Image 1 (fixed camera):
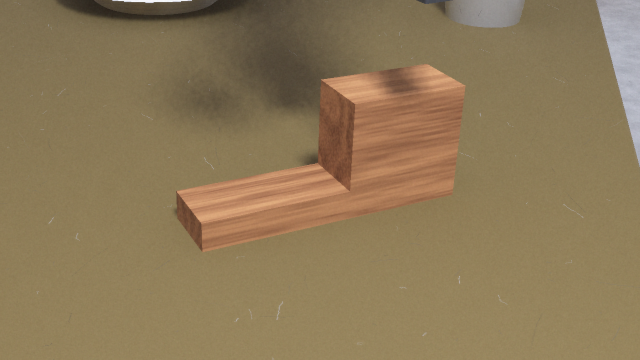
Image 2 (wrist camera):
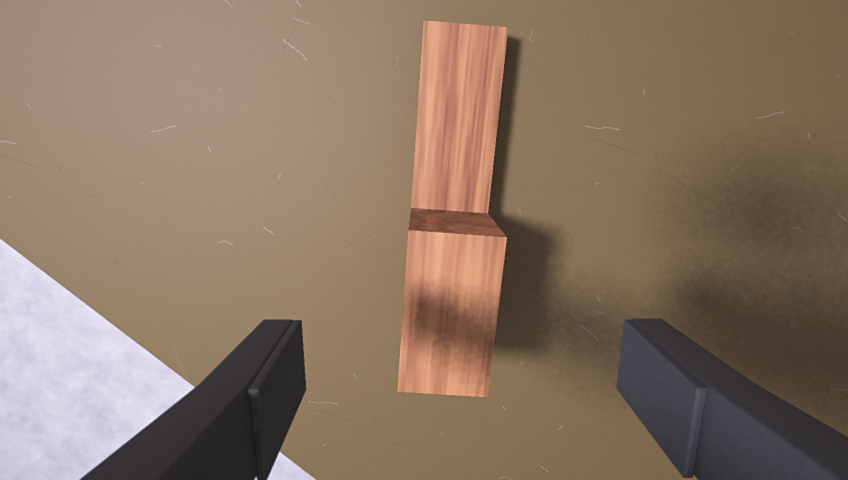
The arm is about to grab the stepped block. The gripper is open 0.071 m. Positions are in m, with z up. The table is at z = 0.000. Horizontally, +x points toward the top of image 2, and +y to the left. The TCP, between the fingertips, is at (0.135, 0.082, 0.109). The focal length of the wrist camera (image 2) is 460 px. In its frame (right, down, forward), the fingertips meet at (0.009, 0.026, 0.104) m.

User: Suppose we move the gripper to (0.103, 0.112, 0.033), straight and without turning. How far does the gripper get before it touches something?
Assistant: About 0.059 m
